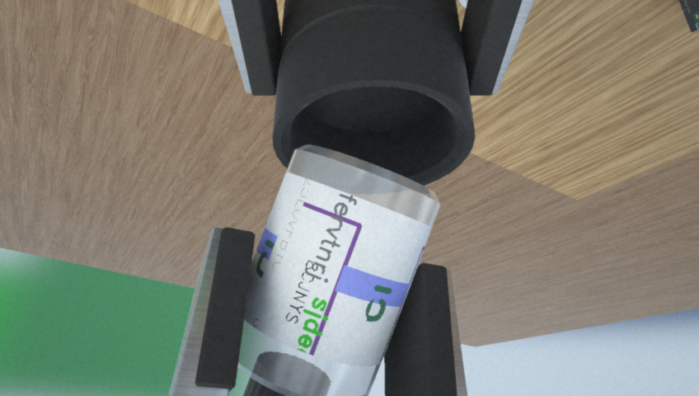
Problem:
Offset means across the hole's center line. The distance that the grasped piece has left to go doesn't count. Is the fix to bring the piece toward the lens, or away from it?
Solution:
Away from the lens, 8.3 mm.
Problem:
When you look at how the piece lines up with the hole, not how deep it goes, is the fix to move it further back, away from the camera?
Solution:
Yes
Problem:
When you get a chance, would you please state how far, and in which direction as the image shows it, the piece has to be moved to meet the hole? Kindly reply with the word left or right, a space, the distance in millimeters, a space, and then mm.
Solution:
right 0.9 mm
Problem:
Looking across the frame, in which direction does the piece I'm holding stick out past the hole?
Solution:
To the left.
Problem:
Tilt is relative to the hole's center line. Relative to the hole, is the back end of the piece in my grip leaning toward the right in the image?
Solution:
No
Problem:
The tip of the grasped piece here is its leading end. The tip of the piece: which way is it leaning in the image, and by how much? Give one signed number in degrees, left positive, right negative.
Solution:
-22.1°
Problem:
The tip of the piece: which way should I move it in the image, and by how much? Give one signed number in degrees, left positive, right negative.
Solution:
22.1°
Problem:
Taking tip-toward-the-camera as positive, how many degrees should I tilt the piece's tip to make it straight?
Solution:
-25.4 degrees
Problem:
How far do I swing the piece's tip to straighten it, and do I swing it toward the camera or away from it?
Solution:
25.4°, away from the camera
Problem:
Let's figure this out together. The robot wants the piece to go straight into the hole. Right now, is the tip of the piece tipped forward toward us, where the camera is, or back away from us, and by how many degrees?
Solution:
Forward toward us, 25.4 degrees.
